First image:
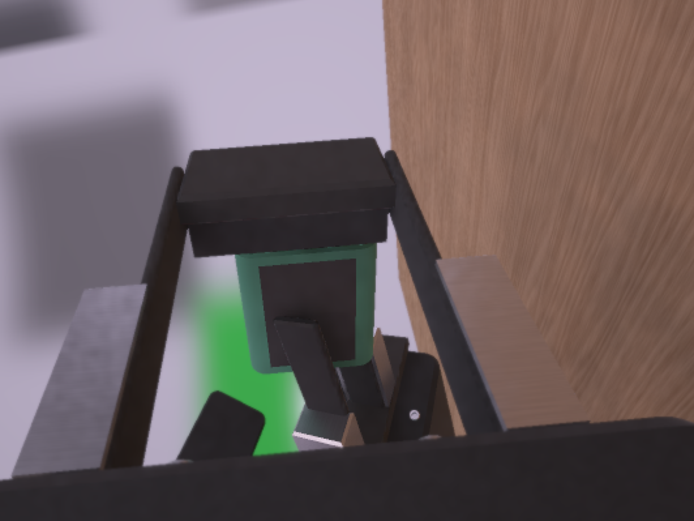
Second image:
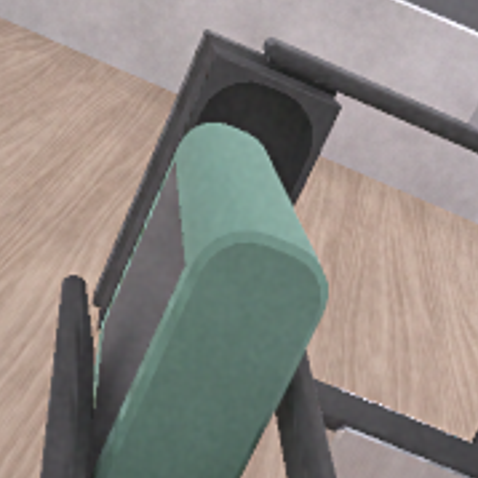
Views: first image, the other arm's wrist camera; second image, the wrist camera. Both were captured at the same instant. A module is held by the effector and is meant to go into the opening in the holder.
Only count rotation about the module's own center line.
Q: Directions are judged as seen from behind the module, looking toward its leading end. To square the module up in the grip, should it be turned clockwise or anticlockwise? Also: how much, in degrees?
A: 26° anticlockwise
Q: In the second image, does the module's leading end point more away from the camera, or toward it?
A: away
